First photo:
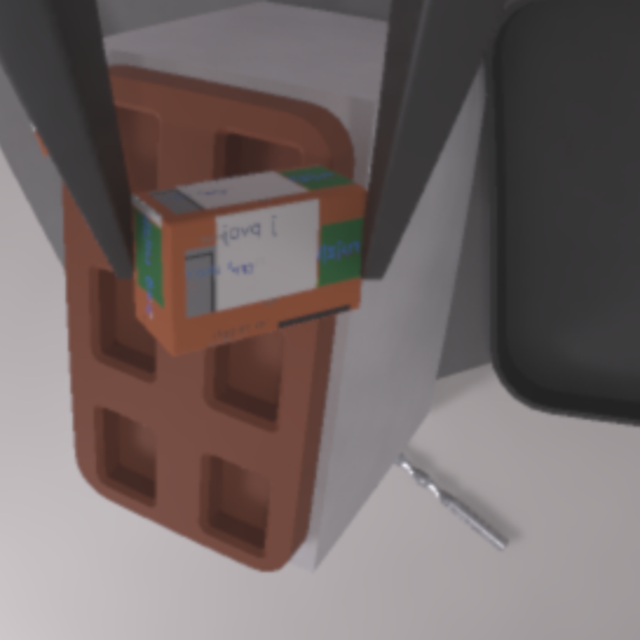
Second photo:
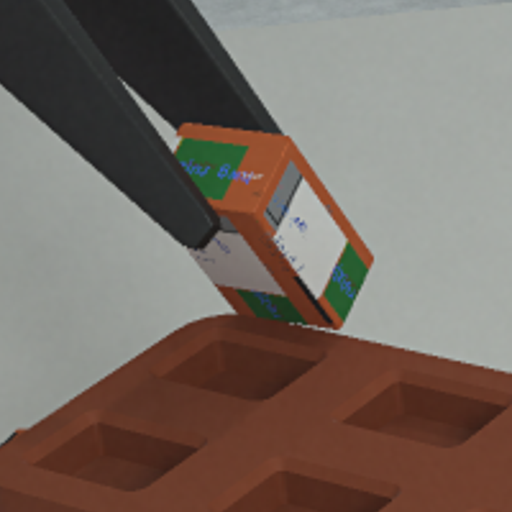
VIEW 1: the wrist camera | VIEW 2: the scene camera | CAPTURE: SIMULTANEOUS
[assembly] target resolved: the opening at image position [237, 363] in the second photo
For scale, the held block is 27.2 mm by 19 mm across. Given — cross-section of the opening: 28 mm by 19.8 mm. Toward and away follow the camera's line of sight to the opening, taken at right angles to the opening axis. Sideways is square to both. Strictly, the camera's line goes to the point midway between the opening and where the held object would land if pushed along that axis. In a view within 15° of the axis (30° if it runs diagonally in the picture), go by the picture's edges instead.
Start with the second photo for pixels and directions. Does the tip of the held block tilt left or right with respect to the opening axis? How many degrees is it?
right, 19°

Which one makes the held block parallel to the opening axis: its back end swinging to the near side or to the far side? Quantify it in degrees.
far side, 25°

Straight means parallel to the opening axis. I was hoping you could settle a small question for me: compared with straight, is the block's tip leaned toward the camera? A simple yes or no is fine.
No

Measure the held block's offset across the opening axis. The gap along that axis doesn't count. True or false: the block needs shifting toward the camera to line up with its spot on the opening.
True

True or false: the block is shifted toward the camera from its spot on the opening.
False

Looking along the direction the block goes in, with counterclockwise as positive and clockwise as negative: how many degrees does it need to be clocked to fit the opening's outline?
-4°
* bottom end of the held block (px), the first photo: [338, 235]
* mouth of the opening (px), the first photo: [255, 199]
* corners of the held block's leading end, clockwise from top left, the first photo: [316, 162], [368, 188], [360, 310], [312, 277]
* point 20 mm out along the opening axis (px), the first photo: [207, 227]
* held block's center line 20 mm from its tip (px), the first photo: [256, 252]
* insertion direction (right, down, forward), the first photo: [0.50, -0.35, 0.79]
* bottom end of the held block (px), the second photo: [305, 285]
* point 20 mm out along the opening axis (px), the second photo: [223, 276]
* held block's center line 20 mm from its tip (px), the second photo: [265, 231]
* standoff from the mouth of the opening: 0.66 cm
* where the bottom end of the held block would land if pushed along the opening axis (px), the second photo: [309, 312]
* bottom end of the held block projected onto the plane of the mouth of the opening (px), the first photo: [351, 225]

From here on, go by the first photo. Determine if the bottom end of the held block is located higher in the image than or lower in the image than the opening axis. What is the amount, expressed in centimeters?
lower, 1.70 cm

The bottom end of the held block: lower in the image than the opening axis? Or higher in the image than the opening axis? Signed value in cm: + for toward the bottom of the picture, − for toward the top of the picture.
1.70

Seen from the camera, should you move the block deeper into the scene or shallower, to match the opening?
Deeper

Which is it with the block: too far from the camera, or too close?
Too close to the camera, 17.6 mm.
